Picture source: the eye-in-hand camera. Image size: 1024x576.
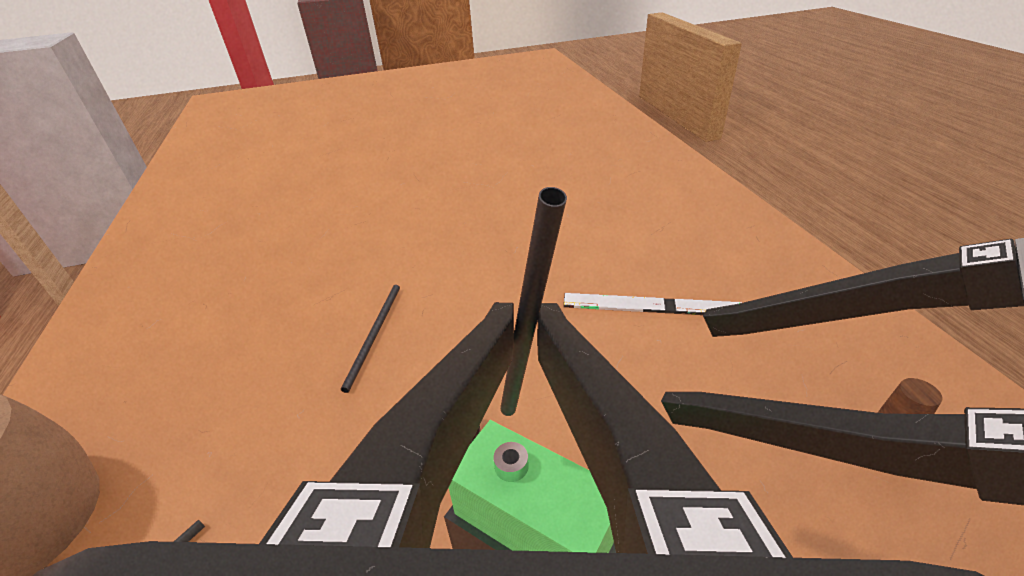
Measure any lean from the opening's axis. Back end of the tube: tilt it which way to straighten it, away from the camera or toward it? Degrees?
Away from the camera, 15°
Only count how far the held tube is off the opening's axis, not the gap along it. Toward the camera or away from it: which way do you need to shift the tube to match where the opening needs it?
Toward
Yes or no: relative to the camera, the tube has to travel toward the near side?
Yes
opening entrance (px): [510, 456]
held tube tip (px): [508, 408]
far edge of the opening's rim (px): [509, 449]
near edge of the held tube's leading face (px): [508, 416]
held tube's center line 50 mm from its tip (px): [519, 352]
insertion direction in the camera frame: [0.05, 0.77, 0.63]
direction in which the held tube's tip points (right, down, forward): [-0.09, 0.60, 0.80]
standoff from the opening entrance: 27.6 mm
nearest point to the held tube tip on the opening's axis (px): [507, 420]
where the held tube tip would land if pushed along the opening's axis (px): [511, 444]
